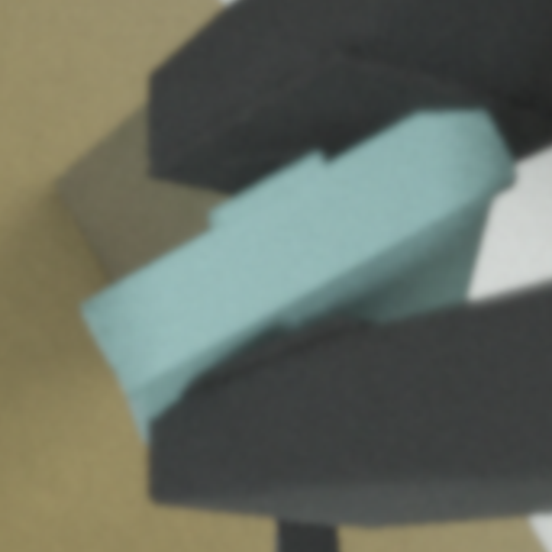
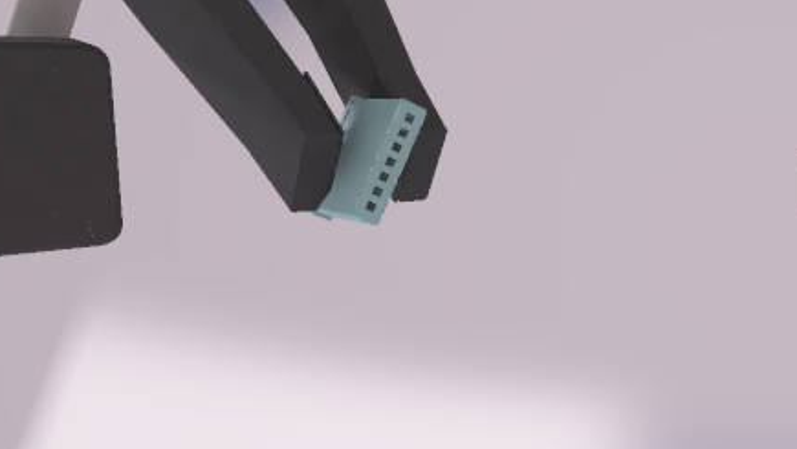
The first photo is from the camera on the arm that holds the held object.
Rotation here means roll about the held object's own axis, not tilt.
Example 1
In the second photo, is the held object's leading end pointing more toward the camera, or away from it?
Toward

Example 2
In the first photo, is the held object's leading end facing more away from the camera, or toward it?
Away

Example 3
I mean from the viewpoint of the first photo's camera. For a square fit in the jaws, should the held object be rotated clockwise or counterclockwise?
Clockwise
